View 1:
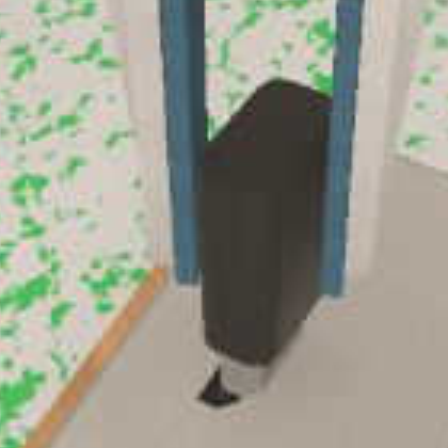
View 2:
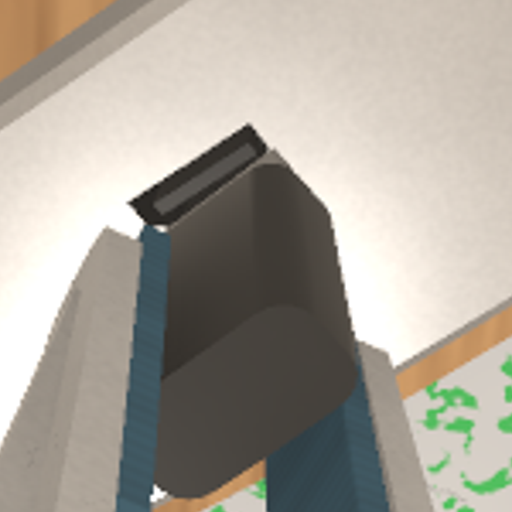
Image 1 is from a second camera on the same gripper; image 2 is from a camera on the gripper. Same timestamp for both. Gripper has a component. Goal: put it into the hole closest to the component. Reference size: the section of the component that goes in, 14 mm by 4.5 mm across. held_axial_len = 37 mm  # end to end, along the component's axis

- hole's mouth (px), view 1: (243, 362)
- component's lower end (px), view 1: (266, 357)
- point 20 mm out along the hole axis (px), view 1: (224, 270)
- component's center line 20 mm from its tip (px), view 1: (267, 246)
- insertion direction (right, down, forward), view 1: [0.03, 0.45, 0.89]
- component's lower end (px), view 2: (229, 210)
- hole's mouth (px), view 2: (203, 183)
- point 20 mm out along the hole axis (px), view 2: (168, 284)
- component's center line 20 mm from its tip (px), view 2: (231, 301)
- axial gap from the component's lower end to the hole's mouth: 2 mm
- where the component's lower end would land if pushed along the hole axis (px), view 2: (232, 200)
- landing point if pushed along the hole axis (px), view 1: (268, 365)
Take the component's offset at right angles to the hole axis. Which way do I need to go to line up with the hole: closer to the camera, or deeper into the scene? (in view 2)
Closer to the camera.
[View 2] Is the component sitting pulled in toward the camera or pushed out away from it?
Pushed out away from the camera, 1 mm.
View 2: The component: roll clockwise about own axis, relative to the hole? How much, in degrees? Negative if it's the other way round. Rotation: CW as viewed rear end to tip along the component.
-2
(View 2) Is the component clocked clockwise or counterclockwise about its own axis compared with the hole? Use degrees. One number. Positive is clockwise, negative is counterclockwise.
-2
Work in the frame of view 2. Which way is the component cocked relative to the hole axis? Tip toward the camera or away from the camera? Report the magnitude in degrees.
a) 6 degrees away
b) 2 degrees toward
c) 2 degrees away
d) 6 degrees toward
a
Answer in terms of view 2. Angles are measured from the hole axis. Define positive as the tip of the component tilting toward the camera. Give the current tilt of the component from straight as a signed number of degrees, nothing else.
-6
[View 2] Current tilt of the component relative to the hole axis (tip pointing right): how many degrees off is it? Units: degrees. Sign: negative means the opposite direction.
-6
